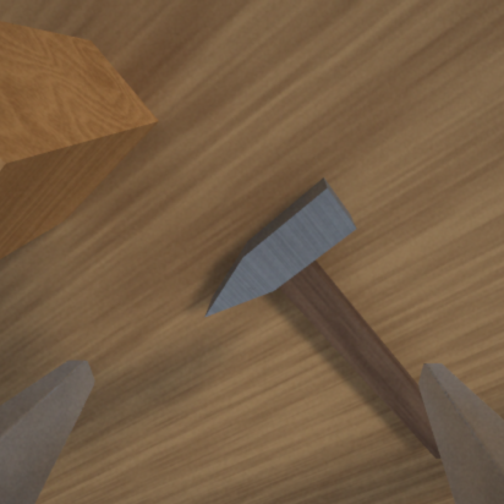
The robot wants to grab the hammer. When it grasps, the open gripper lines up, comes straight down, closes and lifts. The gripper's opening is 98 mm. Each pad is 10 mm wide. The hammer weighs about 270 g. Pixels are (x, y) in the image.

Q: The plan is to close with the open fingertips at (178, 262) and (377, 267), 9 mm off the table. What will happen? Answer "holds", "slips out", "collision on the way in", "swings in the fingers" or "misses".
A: slips out
